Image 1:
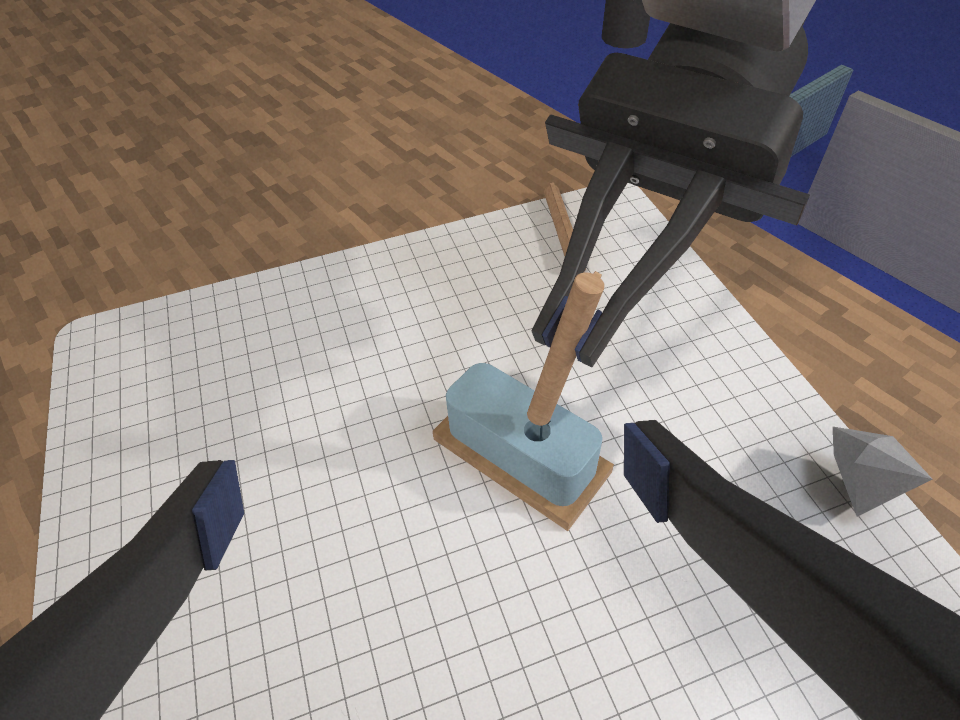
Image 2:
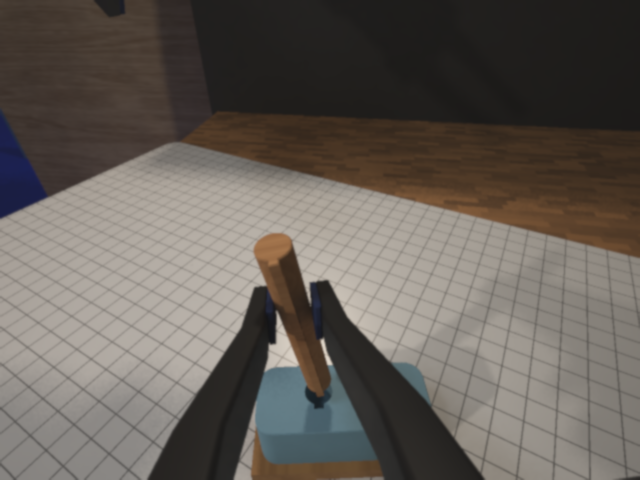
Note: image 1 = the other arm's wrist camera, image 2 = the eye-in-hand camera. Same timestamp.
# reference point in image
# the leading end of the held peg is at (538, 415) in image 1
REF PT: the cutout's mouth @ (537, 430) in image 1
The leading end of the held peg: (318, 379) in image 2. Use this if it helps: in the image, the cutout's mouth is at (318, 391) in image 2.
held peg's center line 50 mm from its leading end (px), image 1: (563, 350)
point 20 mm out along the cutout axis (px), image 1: (538, 407)
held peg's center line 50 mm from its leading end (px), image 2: (298, 321)
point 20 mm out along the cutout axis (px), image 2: (317, 367)
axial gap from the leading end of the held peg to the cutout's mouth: 11 mm
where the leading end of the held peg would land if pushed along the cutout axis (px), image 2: (319, 393)
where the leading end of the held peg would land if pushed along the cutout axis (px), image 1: (537, 428)
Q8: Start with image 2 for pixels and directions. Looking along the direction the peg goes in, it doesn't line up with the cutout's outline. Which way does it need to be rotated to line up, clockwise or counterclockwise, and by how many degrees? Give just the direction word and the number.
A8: clockwise 5
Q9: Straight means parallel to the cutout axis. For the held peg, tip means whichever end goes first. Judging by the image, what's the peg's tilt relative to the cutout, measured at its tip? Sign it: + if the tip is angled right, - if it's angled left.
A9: 8°
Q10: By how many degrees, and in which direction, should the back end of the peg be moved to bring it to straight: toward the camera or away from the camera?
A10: 7°, away from the camera
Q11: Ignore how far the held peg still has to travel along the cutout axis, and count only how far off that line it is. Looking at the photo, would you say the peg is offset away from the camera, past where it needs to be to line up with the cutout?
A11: No
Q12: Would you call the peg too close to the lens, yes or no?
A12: Yes
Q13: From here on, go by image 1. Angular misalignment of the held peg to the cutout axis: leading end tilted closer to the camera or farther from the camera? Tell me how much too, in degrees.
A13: closer, 1°
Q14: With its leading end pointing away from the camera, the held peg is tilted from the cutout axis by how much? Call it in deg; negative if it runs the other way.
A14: -1
